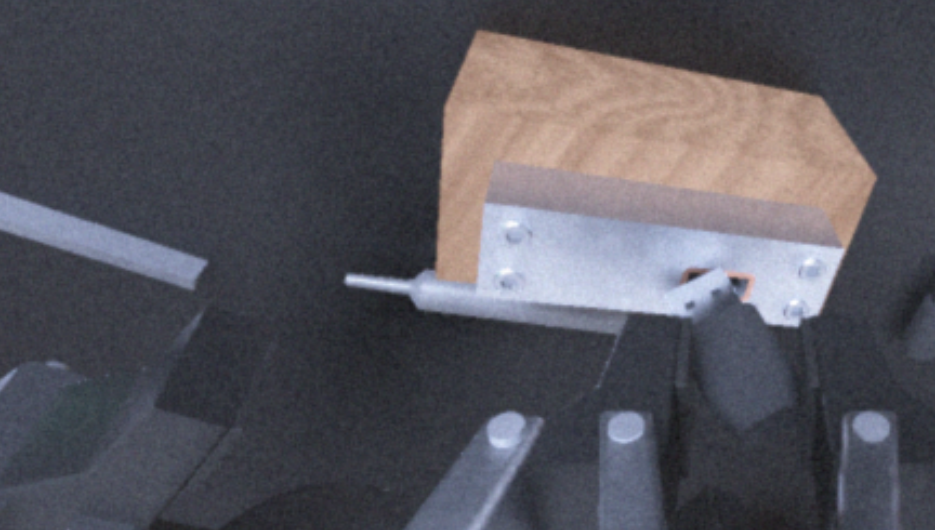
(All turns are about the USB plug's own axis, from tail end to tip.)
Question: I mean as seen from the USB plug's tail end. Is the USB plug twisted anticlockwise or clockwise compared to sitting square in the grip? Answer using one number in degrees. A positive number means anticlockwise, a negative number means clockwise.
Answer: 14
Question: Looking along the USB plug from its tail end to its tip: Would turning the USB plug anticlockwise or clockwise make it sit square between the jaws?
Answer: Clockwise
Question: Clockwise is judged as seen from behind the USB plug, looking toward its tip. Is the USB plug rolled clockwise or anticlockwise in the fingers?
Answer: Anticlockwise
